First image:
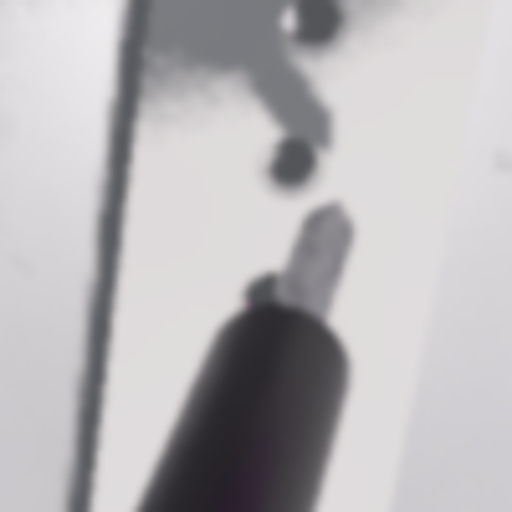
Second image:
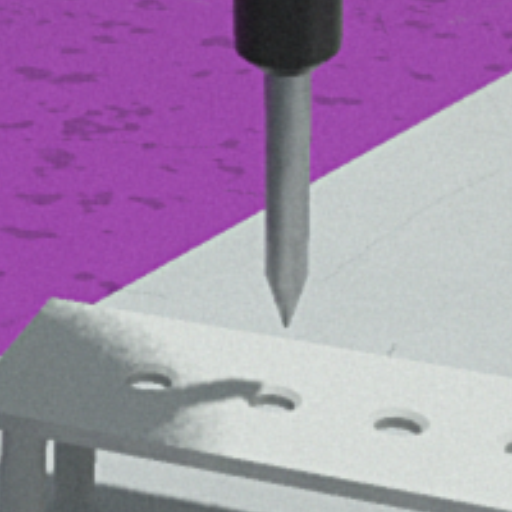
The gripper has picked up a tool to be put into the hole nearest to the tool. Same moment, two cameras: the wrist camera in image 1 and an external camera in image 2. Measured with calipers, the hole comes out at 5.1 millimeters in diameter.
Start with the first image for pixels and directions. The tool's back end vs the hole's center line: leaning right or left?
left
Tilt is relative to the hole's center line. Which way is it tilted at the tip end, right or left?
right
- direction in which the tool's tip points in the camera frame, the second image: [0.07, 0.77, 0.64]
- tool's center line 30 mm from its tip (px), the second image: (287,82)
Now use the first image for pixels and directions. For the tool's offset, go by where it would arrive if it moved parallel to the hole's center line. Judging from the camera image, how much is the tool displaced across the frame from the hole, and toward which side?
3.5 mm toward the right
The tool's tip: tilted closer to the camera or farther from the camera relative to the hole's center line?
farther
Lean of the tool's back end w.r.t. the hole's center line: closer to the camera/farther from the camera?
closer
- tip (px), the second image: (286,325)
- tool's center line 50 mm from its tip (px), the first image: (240,475)
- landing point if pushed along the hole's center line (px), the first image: (330,171)
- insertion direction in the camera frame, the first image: [0.00, -0.45, 0.89]
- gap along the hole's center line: 7.1 mm
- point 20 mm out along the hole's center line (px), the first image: (307,261)
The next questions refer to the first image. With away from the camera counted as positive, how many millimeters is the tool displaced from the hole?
1.3 mm
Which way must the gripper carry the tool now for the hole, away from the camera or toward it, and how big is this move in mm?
Toward the camera, 1.3 mm.
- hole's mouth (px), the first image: (291,166)
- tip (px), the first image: (338,203)
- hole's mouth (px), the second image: (272,398)
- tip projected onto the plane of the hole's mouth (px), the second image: (280,384)
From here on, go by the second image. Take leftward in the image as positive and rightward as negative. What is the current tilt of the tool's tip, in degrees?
-4°
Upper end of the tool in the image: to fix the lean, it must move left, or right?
right
